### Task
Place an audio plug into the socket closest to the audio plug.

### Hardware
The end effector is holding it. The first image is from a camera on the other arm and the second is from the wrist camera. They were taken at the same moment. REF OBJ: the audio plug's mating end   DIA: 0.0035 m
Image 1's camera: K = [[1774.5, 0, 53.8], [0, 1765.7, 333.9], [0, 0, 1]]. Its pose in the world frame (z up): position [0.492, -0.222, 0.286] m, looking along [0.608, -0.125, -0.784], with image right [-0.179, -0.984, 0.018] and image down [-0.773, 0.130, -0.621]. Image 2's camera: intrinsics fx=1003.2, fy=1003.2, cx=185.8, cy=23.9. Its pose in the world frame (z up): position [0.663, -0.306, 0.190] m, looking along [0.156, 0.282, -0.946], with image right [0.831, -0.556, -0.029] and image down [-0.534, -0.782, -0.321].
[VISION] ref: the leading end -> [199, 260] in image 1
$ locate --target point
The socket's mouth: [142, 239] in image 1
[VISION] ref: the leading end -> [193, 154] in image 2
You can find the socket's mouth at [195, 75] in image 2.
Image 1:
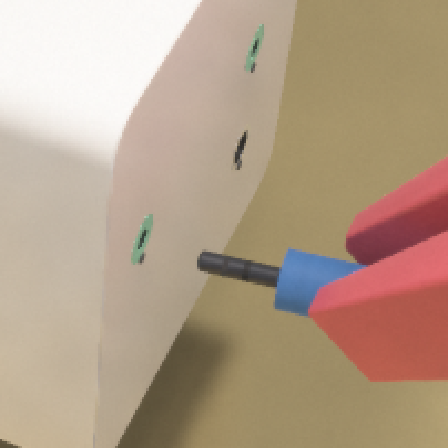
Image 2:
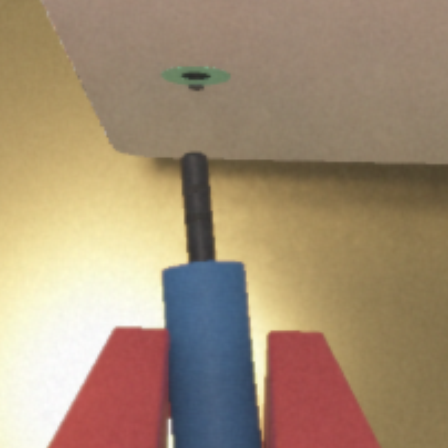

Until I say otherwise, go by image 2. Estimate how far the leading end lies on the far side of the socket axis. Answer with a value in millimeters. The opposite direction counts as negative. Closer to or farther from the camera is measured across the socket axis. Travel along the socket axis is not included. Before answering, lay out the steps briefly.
Image 2: leading end at [193, 154], socket at [195, 75]
Image 1: leading end at [199, 260], socket at [142, 239]
Let g be the gap along the axis, d the offset away from image 2's camera, and s the offset to the right in image 2
s ≈ 0.0 mm
In image 2 it looks 9.8 mm out along the axis: 0.96 g + 0.27 d = 9.8
In image 1 it looks 0.1 mm across the axis (down is positive): 0.66 d - 0.75 s = 0.1
Solving: g = 10.2 mm, d = 0.2 mm
Final answer: 0.2
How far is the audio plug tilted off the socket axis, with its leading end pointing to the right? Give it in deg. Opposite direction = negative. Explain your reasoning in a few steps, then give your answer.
Leading end at [193, 154]
30 mm back along its center line: [214, 410]
If it were straight, that would be at [186, 411]
The difference has a component of 27.5 px to the right
At about 8.72 px/mm, that's 27.5 / 8.72 = 3.2 mm
Its tail end leans asin(3.2 / 30) = 6° that way, so its leading end points to the left
Final answer: -6
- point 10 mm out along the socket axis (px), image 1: [198, 259]
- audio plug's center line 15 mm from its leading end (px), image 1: [288, 280]
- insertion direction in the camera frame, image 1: [-0.91, -0.34, 0.25]
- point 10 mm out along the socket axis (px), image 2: [193, 152]
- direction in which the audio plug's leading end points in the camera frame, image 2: [-0.08, -0.92, 0.37]
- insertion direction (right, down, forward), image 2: [0.03, -0.95, 0.32]
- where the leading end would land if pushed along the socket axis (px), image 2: [195, 76]
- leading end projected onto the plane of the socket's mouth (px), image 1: [142, 239]
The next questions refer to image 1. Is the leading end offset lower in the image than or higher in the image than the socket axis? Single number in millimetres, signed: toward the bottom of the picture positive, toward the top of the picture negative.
0.1
